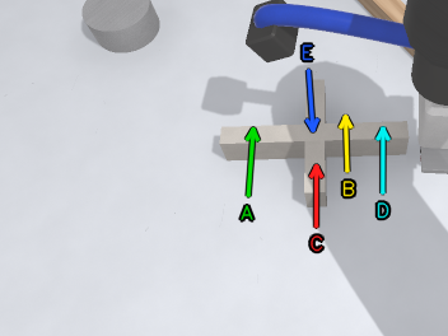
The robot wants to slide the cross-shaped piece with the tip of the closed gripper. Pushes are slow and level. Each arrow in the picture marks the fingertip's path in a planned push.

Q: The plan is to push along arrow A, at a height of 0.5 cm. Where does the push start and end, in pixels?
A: From (248, 195) to (253, 129)

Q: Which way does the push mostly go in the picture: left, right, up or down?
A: up

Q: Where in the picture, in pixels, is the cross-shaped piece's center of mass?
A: (316, 141)

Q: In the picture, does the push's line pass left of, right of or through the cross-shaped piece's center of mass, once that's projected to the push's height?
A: Left of it

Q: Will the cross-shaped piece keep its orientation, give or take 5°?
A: No.
